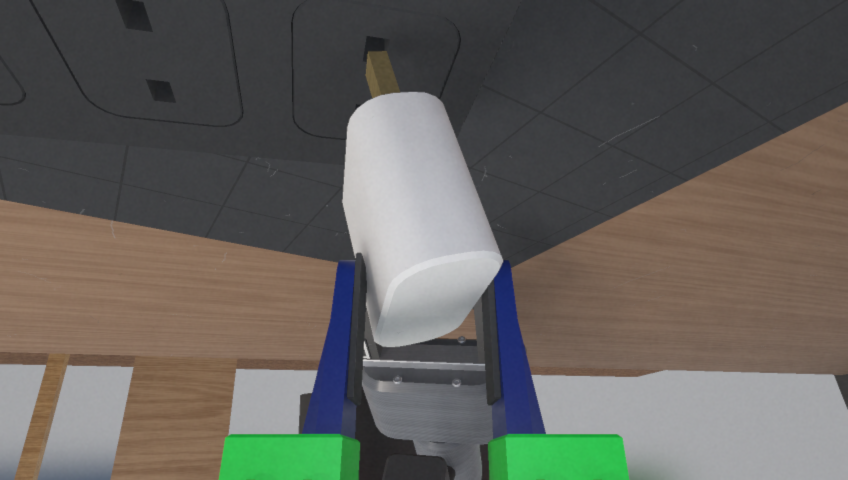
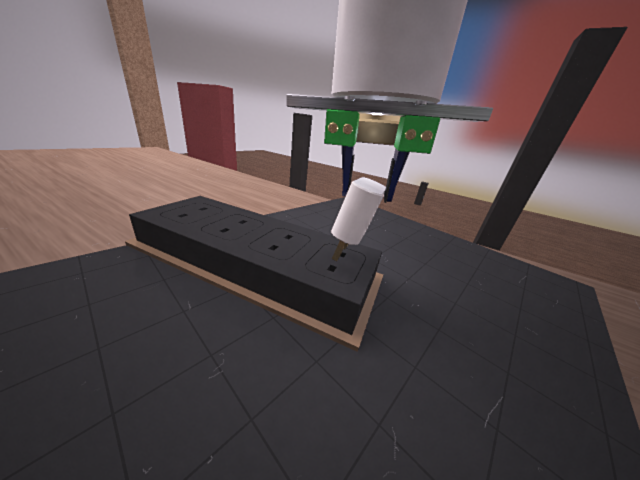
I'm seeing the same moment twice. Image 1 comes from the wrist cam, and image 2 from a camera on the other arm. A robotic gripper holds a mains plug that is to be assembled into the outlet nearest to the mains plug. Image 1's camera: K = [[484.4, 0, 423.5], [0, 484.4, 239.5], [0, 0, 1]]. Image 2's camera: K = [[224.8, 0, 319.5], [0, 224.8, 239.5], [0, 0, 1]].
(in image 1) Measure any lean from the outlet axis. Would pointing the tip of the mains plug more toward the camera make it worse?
No

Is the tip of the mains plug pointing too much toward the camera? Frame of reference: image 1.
No

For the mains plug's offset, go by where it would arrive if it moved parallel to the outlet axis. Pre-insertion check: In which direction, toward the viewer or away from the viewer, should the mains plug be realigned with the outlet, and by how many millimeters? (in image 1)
Away from the viewer, 2.0 mm

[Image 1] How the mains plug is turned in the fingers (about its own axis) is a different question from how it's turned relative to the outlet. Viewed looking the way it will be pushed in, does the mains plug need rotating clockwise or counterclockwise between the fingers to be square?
counterclockwise

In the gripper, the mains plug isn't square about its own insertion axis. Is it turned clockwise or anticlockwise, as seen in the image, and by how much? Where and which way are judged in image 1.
clockwise, 11°

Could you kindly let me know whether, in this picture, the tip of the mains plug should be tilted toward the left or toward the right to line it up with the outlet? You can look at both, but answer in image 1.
The tip should be tilted toward the right.

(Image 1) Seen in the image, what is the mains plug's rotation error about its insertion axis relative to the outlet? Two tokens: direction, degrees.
anticlockwise 2
